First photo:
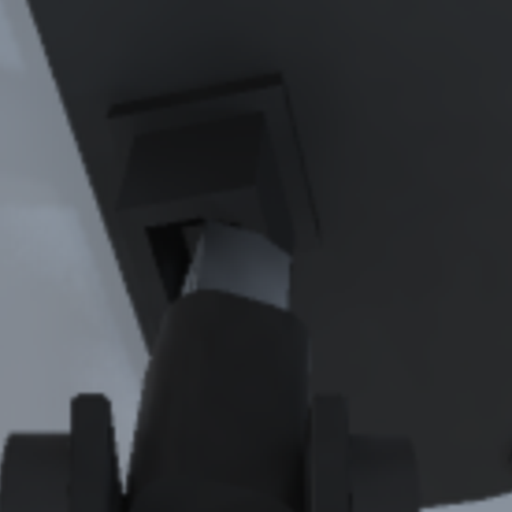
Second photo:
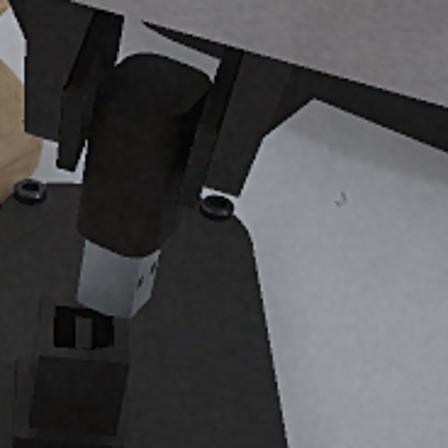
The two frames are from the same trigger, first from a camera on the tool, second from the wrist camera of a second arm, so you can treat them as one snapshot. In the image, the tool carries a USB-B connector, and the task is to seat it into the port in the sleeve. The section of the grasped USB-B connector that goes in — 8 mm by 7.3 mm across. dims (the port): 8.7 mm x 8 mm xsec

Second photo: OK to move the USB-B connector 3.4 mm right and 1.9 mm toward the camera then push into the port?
Not yet. That move goes the wrong way. Roll the USB-B connector 30° counterclockwise, as seen from its back end. Shift the USB-B connector 3.4 mm left and 1.9 mm toward the camera. Then slide it straight in.
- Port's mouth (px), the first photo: (203,263)
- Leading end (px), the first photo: (237,270)
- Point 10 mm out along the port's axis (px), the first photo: (192,332)
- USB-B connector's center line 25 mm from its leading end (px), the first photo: (213,478)
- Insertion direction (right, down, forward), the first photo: [0.06, -0.67, 0.74]
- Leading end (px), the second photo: (115,298)
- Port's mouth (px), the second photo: (84,328)
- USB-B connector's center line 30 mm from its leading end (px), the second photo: (151,101)
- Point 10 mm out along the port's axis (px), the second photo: (93,268)
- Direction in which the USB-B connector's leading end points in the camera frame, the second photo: [-0.04, 0.74, 0.67]
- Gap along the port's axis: 4.4 mm
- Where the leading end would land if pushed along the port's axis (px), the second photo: (110,323)
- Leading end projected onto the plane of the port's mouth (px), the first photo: (240,241)
